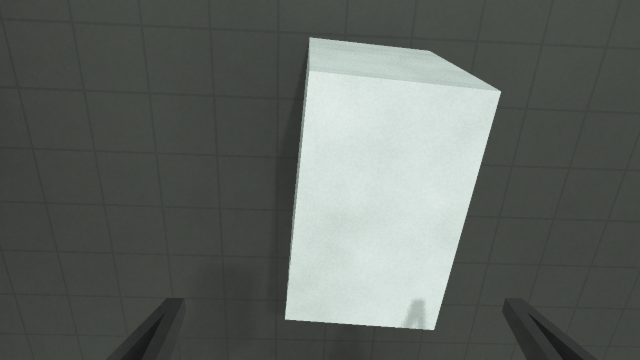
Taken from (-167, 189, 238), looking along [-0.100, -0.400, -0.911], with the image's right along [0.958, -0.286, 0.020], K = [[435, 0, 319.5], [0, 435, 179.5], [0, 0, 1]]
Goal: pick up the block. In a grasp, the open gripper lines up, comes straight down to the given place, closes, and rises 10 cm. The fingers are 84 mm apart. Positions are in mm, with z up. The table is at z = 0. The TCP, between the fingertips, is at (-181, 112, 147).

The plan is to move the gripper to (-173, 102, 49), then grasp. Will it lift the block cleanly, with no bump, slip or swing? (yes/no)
yes

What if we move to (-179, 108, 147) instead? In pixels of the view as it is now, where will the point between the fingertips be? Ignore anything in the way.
(359, 316)

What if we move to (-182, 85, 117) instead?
(356, 306)

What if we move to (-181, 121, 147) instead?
(337, 279)

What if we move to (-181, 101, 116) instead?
(346, 268)

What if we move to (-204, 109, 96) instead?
(279, 235)

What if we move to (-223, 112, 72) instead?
(239, 210)
